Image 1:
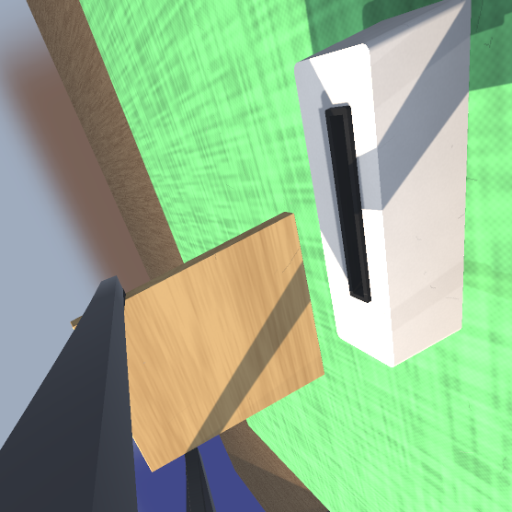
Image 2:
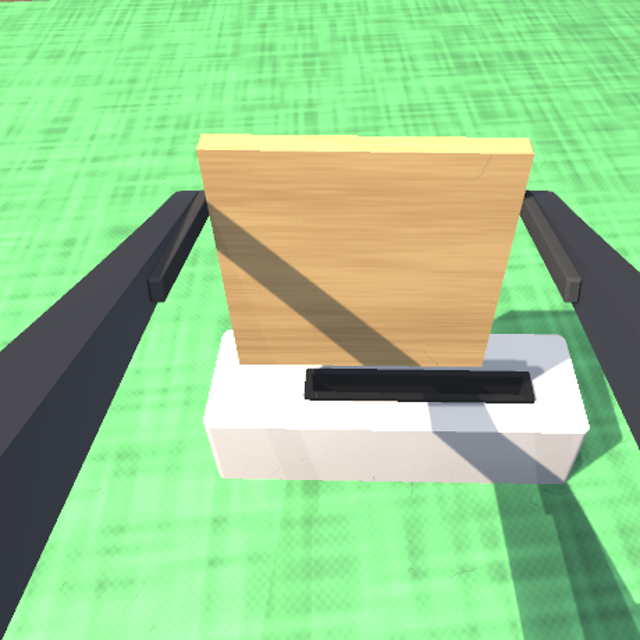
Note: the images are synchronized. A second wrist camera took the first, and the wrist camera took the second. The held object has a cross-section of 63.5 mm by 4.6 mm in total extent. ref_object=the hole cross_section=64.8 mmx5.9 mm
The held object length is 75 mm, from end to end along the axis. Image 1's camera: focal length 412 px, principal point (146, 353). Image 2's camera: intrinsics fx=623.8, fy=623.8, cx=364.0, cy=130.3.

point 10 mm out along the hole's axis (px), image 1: (323, 229)
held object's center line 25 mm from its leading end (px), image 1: (245, 334)
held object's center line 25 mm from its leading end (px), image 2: (362, 301)
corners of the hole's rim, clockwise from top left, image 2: (311, 373), (524, 376), (527, 395), (310, 391)
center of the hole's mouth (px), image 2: (418, 384)
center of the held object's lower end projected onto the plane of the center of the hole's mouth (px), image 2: (361, 410)
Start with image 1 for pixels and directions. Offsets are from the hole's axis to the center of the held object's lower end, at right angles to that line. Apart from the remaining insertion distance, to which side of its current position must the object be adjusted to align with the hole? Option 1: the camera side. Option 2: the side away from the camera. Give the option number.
1
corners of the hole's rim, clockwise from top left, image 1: (329, 116), (342, 114), (364, 297), (353, 293)
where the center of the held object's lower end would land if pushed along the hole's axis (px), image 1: (371, 265)
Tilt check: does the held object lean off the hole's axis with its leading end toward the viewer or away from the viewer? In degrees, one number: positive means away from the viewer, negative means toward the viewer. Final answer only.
2
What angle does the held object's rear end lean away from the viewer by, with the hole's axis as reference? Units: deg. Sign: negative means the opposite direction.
-2
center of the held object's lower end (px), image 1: (307, 300)
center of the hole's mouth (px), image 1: (348, 215)
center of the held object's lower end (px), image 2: (360, 358)
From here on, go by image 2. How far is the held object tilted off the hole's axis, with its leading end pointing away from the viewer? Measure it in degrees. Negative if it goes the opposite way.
2
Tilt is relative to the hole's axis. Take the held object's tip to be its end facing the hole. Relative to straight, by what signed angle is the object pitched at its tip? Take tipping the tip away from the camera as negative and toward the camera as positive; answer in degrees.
-2°
